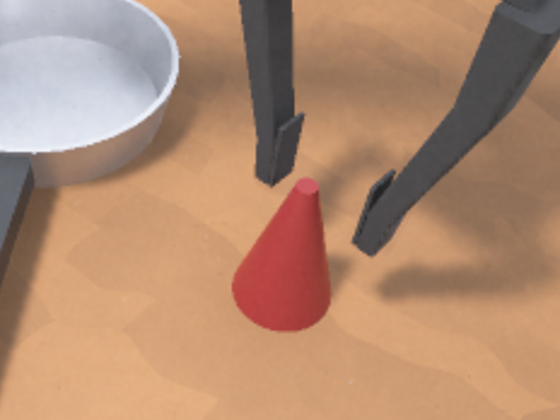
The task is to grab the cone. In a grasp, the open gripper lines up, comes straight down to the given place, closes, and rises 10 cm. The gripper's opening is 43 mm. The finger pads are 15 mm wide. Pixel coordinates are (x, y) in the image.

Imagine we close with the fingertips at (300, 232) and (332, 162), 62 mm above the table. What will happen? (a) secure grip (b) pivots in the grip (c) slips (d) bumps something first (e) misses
a
